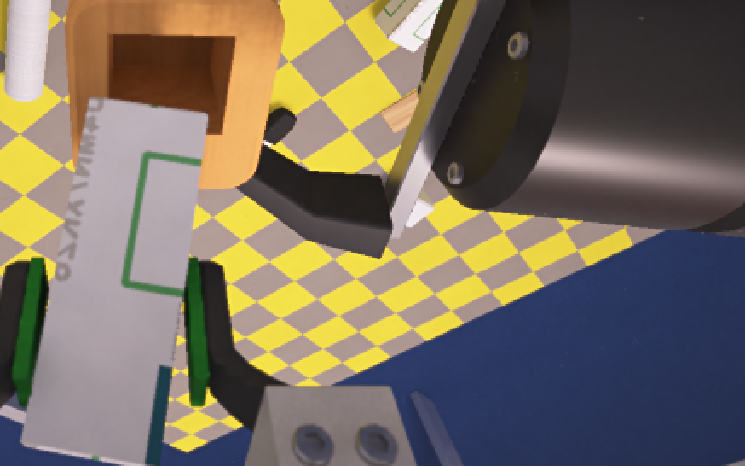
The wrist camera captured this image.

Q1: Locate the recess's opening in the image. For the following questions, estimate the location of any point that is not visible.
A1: [168, 87]

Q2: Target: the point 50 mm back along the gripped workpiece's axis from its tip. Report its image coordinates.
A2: [104, 391]

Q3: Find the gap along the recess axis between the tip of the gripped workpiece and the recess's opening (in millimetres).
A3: 8.2 mm

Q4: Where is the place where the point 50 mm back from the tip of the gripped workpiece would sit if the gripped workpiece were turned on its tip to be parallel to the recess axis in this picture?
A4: [155, 353]

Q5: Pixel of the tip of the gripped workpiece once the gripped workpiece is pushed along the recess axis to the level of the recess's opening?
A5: [148, 97]

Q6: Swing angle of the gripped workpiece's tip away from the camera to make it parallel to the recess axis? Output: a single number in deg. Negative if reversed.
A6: 33

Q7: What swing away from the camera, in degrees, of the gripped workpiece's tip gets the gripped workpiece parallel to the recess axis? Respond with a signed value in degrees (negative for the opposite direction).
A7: 33

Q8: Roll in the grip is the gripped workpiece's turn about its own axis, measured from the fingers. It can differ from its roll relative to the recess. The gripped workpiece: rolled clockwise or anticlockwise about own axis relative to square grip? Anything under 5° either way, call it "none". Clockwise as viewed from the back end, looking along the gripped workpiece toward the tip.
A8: none

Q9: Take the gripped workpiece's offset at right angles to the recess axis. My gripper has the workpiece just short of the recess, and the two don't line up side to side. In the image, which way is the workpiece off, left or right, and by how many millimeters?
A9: Left, 4.2 mm

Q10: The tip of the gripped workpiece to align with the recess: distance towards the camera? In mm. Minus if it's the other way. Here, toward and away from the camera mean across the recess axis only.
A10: 2.3

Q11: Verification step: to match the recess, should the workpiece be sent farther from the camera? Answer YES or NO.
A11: NO
